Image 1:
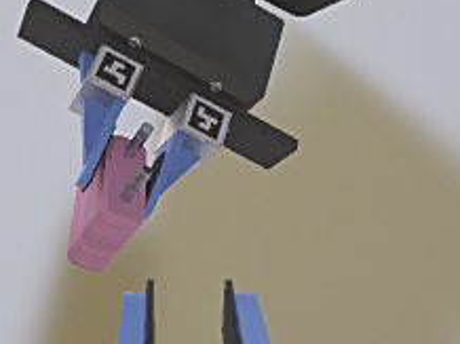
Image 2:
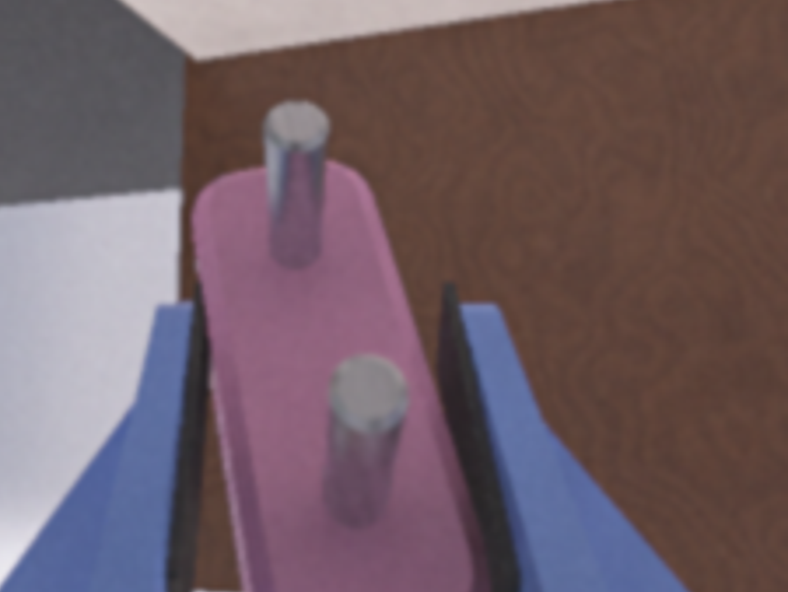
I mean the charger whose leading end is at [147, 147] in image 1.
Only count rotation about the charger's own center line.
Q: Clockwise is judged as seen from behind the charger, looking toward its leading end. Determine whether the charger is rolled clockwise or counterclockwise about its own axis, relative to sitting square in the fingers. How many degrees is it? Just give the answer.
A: clockwise, 11°

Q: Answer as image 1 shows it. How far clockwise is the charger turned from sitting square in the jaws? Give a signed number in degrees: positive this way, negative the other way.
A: -11
